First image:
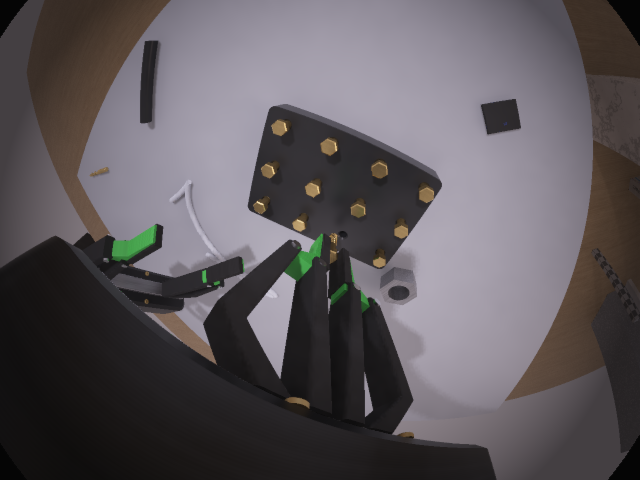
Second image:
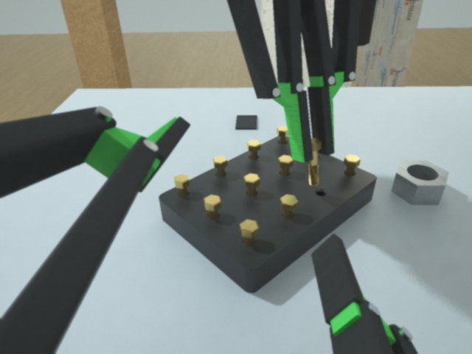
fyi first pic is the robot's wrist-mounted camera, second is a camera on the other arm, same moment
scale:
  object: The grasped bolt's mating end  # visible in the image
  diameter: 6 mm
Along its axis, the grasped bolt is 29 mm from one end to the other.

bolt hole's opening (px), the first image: [342, 235]
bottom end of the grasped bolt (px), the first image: [333, 236]
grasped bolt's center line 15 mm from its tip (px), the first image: [331, 246]
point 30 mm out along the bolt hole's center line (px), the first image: [334, 260]
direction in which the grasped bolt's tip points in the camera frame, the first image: [0.15, -0.45, 0.88]
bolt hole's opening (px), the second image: [321, 192]
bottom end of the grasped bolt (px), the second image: [314, 184]
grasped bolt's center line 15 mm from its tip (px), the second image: [313, 162]
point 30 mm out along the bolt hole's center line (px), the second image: [326, 153]
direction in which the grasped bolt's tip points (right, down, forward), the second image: [0.12, 0.91, 0.40]
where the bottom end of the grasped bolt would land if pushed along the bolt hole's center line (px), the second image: [312, 195]
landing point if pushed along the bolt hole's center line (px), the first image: [336, 229]
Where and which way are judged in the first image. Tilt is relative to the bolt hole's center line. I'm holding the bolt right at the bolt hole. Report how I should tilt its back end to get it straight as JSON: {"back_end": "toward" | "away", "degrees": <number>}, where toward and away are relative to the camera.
{"back_end": "away", "degrees": 11}
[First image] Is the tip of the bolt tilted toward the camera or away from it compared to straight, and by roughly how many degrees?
Away from the camera, 11°
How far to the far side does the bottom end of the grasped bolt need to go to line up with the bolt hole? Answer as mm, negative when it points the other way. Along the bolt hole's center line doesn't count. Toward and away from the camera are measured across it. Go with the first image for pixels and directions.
+3
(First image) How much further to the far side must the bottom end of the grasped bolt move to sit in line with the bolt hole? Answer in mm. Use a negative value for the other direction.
+3
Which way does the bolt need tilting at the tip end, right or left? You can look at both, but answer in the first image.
Right
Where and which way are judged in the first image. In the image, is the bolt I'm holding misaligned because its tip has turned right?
No
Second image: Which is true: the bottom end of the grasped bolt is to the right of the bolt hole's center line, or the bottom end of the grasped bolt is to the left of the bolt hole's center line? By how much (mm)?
left, 5 mm
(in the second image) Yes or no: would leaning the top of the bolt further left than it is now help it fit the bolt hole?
no
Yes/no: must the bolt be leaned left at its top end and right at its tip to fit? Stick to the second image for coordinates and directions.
no
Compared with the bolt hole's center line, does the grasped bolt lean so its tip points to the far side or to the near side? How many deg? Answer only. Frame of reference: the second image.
near side, 9 degrees
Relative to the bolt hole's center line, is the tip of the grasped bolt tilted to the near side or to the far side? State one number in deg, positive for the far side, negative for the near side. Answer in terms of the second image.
-9
